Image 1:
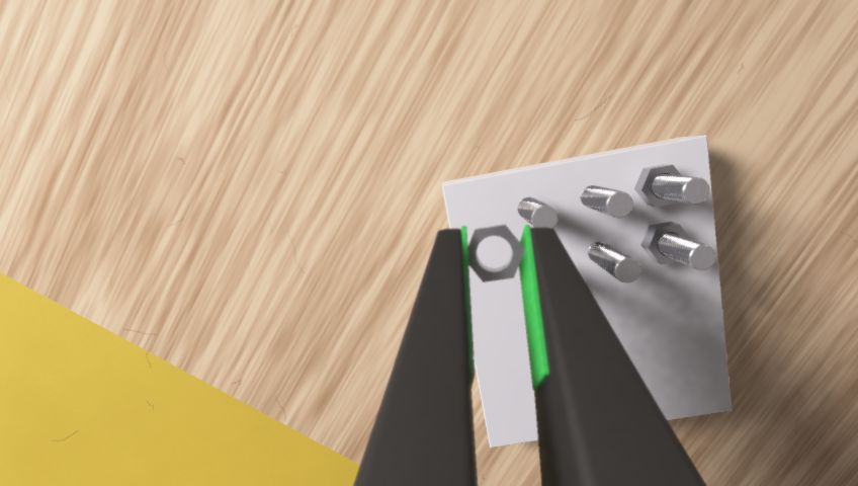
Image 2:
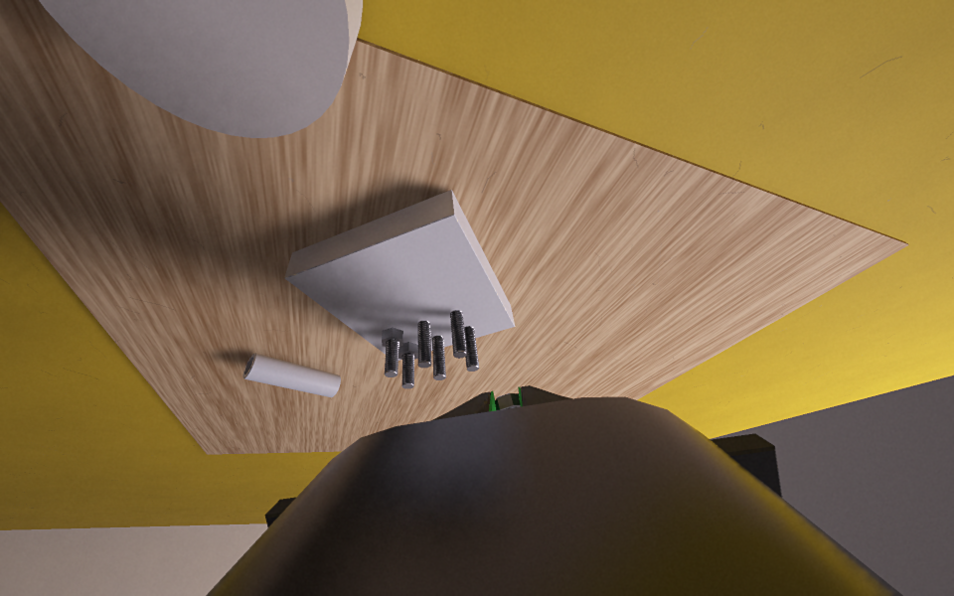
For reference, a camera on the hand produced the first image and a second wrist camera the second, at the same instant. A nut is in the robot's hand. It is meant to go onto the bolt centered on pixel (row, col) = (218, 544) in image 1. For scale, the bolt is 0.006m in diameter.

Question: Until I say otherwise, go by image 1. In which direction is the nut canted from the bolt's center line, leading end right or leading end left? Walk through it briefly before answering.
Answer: Leading end at [494, 251]
10 mm back along its center line: [493, 256]
If it were straight, that would be at [500, 262]
The difference has a component of 6.4 px left
At about 5.95 px/mm, that's 6.4 / 5.95 = 1.1 mm
Its rear end leans asin(1.1 / 10) = 6° that way, so its leading end points right
Answer: Right

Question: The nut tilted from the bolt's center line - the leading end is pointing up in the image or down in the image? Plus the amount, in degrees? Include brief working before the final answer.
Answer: Leading end at [494, 251]
10 mm back along its center line: [493, 256]
If it were straight, that would be at [500, 262]
The difference has a component of 6.0 px up in the image
At about 5.8 px/mm, that's 6.0 / 5.8 = 1.0 mm
Its rear end leans asin(1.0 / 10) = 6° that way, so its leading end points down in the image
Answer: 6° down

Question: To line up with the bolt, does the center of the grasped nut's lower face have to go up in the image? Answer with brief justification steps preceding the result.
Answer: Leading end at [494, 251], bolt at [544, 218]
Gap along the axis ≈ 17.0 mm
Pushed straight on, it lands at [486, 236]
Its miss has a component of 17.9 px down in the image
Scale that way ≈ 4.48 px/mm
Offset = 17.9 / 4.48 = 4.0 mm
Answer: Yes

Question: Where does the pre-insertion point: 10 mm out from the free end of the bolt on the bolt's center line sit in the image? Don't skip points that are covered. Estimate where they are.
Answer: [554, 225]

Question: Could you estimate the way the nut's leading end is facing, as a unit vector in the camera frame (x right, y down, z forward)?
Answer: [0.14, -0.07, 0.99]

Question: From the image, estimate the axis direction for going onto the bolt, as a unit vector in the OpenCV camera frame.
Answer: [0.03, -0.18, 0.98]

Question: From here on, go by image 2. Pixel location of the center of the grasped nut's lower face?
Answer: [506, 397]

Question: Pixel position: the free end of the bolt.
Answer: [473, 368]

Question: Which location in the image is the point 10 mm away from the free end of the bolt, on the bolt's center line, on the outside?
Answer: [475, 390]

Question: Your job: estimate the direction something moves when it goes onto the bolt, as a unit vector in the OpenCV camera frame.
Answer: [-0.11, -0.78, 0.61]

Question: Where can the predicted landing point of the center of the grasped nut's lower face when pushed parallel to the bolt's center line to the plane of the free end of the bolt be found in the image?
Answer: [499, 360]

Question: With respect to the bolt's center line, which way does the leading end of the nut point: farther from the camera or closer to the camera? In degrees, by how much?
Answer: 5° closer
